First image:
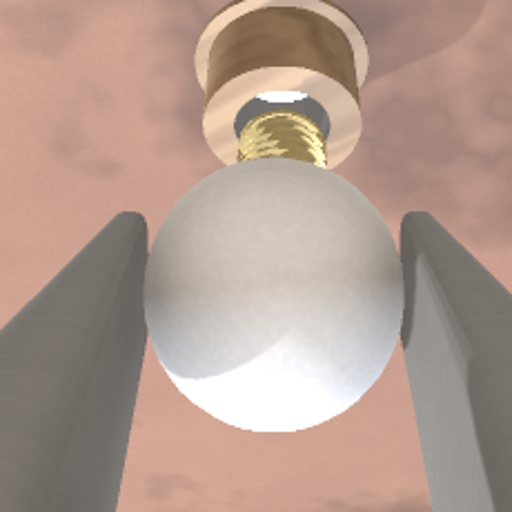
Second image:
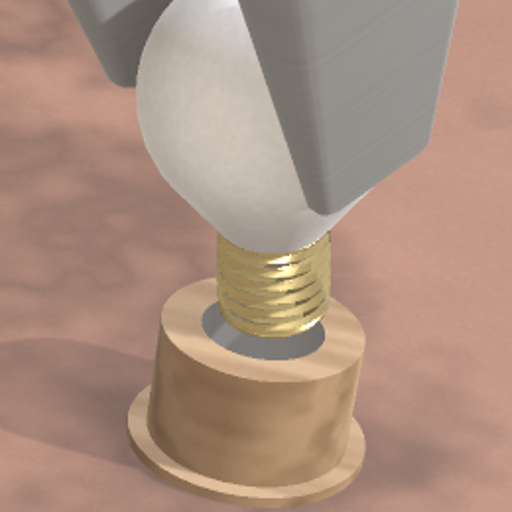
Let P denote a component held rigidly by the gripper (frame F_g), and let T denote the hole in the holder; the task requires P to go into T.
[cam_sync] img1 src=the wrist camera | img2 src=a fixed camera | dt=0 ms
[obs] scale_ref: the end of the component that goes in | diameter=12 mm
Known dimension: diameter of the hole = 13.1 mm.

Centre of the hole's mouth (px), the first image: (282, 126)
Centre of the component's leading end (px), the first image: (282, 145)
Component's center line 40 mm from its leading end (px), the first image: (268, 379)
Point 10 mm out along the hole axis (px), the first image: (283, 182)
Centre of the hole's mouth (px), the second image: (263, 327)
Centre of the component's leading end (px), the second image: (273, 304)
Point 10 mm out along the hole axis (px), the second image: (276, 245)
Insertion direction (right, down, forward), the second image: [-0.07, 0.83, 0.55]
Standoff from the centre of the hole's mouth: 2.5 mm
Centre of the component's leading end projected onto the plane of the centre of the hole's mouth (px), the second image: (270, 324)
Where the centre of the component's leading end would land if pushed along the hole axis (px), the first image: (282, 132)
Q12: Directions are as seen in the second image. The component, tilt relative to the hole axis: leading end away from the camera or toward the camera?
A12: Away
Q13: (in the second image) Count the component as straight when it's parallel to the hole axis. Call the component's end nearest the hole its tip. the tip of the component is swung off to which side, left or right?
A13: right
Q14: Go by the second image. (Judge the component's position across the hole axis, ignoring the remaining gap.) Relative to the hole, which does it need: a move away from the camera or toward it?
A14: toward
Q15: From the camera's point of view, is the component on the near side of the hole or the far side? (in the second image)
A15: The far side.
